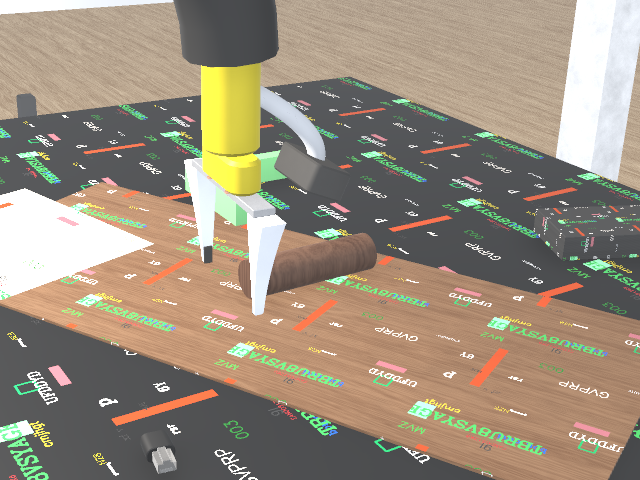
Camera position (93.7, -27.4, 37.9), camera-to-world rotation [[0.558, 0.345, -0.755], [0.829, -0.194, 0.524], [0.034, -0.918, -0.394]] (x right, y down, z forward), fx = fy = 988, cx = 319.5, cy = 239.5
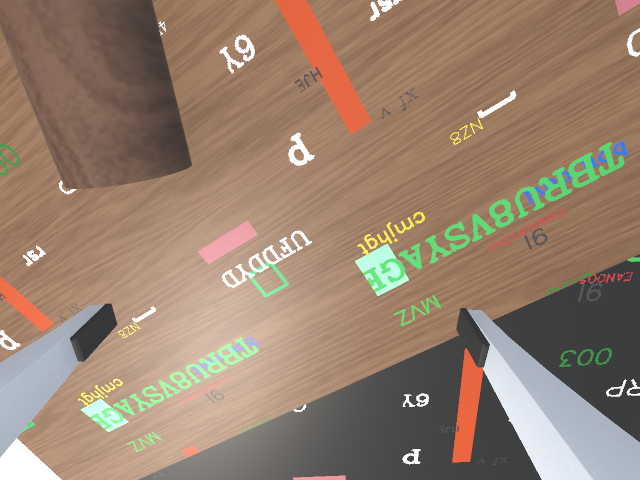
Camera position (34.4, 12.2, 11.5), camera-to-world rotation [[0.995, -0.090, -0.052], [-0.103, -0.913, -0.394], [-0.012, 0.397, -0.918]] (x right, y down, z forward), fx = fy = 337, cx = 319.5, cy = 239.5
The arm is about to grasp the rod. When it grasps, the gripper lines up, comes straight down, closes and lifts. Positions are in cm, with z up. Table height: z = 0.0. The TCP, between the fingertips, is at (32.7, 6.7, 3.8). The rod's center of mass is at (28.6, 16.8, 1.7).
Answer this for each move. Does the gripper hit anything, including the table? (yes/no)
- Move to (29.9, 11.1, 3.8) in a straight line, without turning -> no
